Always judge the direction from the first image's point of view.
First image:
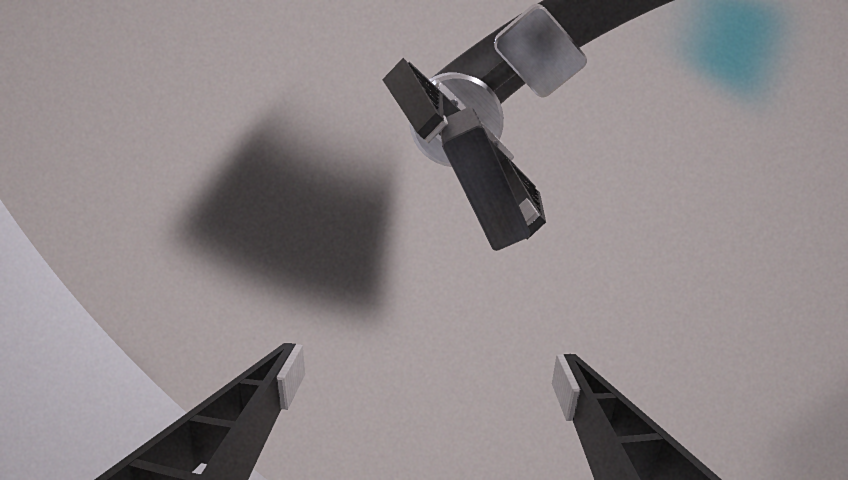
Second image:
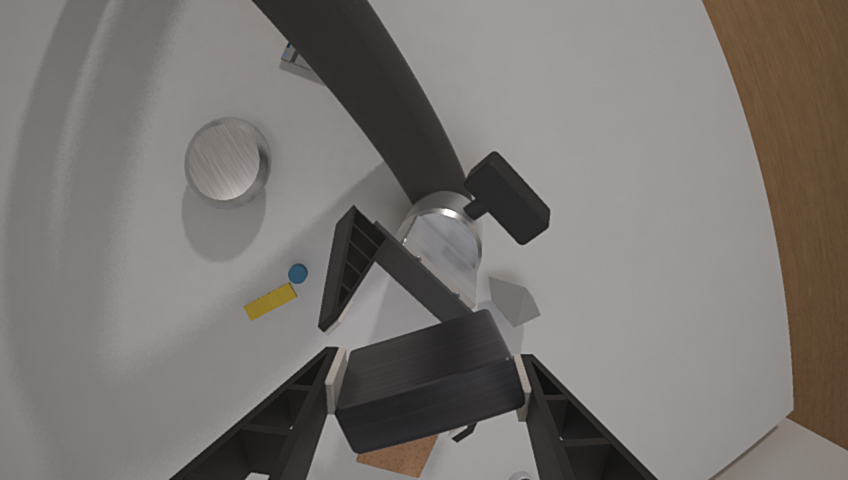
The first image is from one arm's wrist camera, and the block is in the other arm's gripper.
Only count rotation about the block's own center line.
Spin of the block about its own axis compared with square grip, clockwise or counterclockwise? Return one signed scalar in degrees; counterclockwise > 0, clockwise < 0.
-20

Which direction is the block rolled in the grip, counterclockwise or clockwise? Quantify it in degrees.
clockwise, 20°
